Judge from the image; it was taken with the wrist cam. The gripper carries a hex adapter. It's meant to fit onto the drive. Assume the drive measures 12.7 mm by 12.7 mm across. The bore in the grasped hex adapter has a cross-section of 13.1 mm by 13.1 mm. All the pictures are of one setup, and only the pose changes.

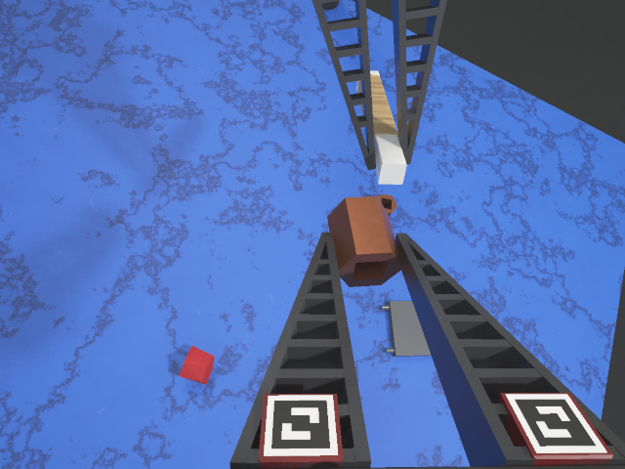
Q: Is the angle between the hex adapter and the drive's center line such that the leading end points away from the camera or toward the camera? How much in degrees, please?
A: toward, 9.4°

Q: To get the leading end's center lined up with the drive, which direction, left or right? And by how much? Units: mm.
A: right, 19.9 mm

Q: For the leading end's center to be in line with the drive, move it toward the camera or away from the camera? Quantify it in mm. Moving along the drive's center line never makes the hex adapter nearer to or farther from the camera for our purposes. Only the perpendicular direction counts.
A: away, 6.5 mm

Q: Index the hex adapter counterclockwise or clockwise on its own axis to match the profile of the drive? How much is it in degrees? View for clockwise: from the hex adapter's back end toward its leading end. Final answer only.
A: 0.0°

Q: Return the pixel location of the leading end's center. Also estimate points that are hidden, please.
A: (357, 214)

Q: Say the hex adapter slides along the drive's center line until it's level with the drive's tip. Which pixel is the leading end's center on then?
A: (351, 173)

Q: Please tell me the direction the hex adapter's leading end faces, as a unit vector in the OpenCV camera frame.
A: [-0.10, -0.79, 0.61]

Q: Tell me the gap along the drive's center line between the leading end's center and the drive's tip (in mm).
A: 32.1 mm

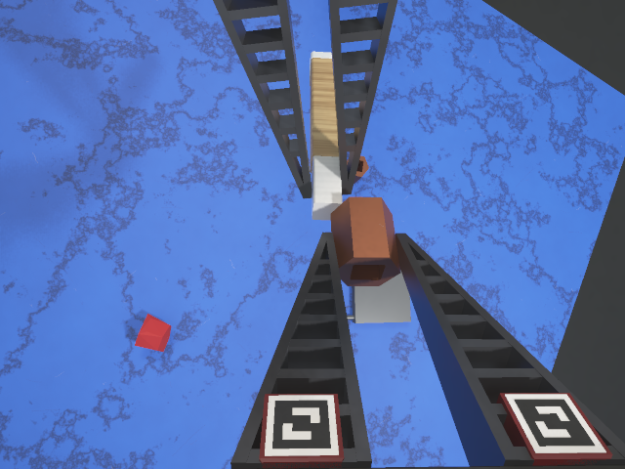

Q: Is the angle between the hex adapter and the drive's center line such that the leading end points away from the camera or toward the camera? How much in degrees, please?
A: toward, 0.2°

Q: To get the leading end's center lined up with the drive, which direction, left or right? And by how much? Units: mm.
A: left, 15.3 mm

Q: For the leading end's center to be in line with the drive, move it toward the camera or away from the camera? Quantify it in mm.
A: toward, 2.6 mm

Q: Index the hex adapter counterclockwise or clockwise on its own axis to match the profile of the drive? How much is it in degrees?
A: clockwise, 1.9°

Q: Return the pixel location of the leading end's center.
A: (361, 213)

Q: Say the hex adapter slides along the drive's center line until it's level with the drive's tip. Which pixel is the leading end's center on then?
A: (361, 213)

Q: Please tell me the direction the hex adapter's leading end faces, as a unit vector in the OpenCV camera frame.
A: [-0.02, -0.83, 0.56]

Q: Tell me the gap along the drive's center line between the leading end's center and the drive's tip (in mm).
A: 0.3 mm

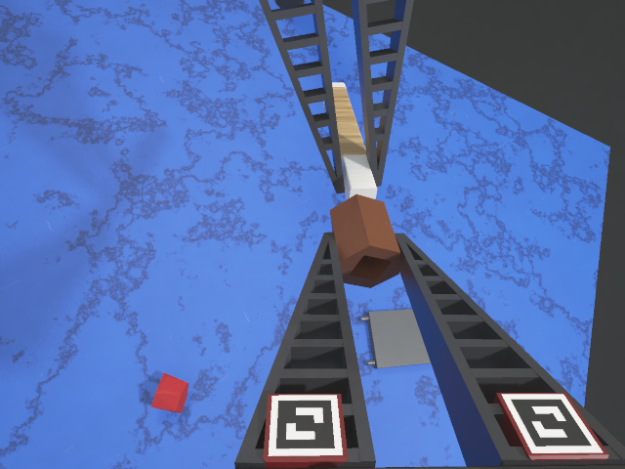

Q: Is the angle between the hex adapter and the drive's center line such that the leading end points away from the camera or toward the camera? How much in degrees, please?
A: toward, 2.8°

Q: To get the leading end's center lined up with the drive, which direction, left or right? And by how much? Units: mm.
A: right, 4.3 mm

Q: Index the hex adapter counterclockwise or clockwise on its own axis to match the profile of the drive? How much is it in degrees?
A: counterclockwise, 21.4°

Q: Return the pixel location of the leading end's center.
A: (357, 216)

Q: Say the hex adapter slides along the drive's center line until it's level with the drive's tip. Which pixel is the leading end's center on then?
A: (353, 199)

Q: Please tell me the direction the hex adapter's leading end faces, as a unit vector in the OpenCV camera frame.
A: [-0.10, -0.72, 0.68]

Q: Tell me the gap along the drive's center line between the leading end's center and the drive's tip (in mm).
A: 11.9 mm

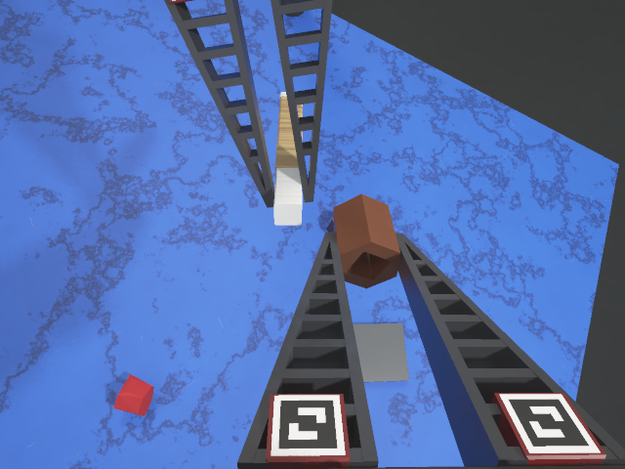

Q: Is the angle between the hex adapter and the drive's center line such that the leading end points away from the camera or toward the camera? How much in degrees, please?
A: away, 0.3°

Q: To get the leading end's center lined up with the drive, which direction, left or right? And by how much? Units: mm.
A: left, 32.7 mm

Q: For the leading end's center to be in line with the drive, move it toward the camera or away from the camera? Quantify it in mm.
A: toward, 2.4 mm

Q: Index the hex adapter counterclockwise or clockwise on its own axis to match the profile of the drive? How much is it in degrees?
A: counterclockwise, 26.2°

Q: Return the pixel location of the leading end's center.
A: (360, 217)

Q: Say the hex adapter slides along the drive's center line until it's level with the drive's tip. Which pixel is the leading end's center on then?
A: (359, 214)

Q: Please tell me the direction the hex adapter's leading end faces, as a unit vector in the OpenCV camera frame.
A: [-0.04, -0.68, 0.73]

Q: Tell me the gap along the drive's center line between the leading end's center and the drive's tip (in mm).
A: 2.3 mm

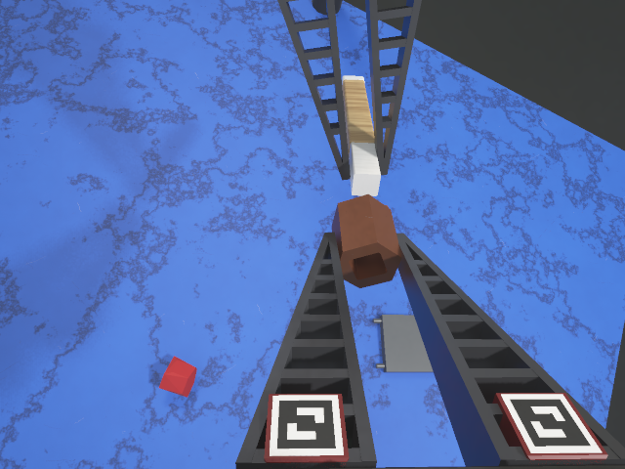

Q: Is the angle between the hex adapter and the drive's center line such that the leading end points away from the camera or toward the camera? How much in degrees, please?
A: toward, 1.1°

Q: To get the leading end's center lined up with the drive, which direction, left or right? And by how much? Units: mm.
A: right, 4.3 mm

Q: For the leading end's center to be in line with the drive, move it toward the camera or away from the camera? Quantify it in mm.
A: toward, 5.0 mm

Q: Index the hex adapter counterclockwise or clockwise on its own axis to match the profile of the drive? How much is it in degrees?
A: clockwise, 22.5°

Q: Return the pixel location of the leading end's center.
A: (360, 217)

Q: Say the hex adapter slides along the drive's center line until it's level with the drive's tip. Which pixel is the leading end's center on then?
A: (357, 194)

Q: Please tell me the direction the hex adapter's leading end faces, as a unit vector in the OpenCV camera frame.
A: [-0.02, -0.69, 0.72]

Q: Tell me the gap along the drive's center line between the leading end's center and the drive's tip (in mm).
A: 17.0 mm
